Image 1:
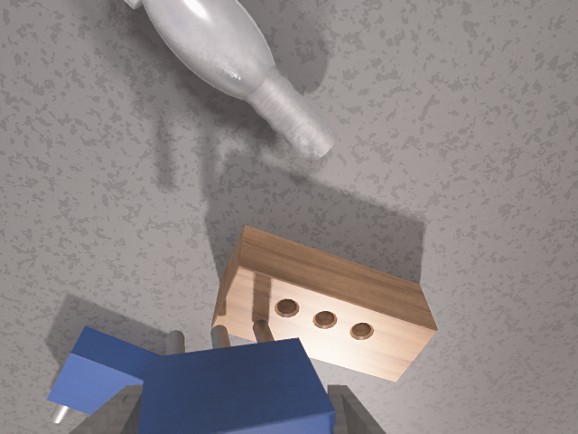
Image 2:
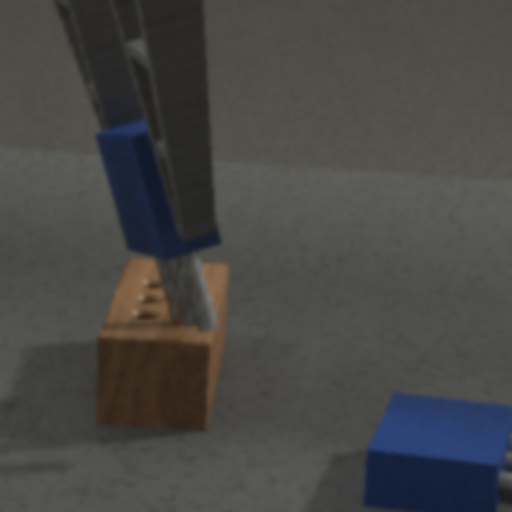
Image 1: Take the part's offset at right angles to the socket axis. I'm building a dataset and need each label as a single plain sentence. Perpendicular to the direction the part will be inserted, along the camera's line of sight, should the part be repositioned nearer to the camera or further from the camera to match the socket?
It should be repositioned nearer to the camera.

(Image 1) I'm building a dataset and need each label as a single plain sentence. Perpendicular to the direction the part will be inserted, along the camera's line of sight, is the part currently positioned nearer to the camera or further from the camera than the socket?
It is positioned further from the camera.

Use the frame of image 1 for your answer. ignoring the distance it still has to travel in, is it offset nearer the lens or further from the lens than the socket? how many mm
further from the lens, 2.4 mm

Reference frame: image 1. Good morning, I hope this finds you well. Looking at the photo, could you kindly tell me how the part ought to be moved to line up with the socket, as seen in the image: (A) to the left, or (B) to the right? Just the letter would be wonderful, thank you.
B

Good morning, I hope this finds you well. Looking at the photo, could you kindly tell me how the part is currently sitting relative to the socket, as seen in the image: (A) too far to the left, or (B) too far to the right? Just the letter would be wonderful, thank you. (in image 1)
A

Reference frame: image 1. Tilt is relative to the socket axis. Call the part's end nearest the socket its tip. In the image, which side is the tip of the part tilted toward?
Left

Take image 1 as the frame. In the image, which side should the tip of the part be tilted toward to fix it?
Right

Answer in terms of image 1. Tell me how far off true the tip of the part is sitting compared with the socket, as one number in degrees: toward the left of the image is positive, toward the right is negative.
13°

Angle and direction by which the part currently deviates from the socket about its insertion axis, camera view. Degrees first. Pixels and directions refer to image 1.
21° counterclockwise

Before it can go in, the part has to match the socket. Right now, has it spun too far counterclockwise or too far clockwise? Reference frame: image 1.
counterclockwise

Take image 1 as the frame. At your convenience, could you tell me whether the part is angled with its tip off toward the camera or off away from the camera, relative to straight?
Away
